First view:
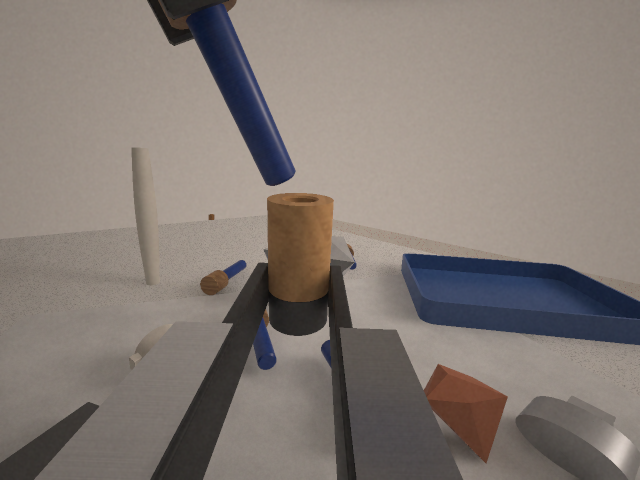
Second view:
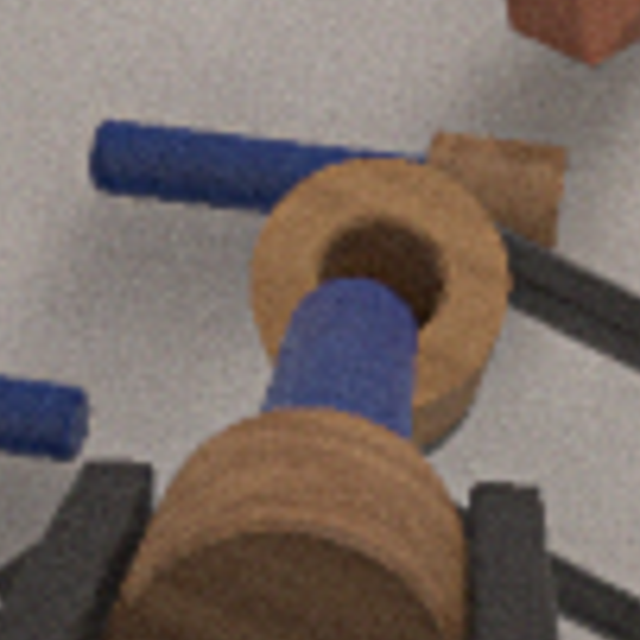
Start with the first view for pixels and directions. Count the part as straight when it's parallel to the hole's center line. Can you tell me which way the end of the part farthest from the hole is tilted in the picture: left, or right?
Left
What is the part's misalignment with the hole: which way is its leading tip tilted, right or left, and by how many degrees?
Right, 24 degrees
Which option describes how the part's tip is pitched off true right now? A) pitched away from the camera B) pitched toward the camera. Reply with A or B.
A
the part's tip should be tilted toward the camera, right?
yes
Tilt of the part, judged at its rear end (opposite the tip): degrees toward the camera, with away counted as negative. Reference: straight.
8°
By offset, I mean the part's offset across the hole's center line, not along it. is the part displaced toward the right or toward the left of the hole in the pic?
toward the left
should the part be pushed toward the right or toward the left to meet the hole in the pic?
toward the right
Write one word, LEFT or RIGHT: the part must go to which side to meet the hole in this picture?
RIGHT
